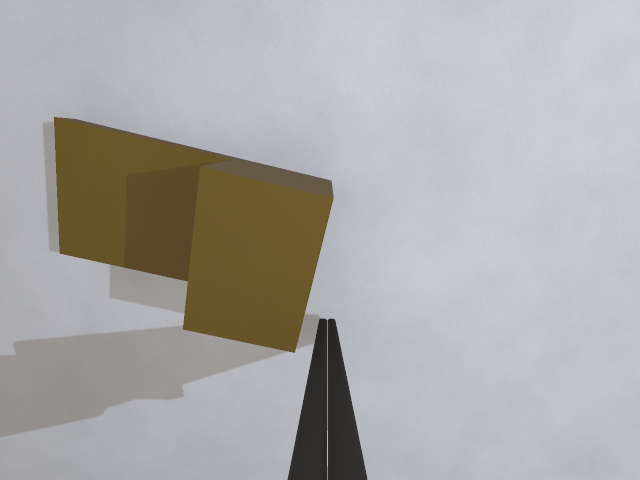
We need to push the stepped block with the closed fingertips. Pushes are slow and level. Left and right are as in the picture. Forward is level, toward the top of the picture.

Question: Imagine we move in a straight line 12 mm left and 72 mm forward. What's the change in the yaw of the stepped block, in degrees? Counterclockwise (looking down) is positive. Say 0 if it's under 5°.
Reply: 16

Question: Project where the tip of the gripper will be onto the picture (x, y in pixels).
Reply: (298, 180)

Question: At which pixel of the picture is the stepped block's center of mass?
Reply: (228, 234)

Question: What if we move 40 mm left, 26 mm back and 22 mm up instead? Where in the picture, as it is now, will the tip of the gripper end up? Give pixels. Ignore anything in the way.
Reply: (237, 409)

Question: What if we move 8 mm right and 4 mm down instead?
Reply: (344, 326)

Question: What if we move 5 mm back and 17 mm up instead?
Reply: (327, 365)

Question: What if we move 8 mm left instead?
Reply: (311, 331)
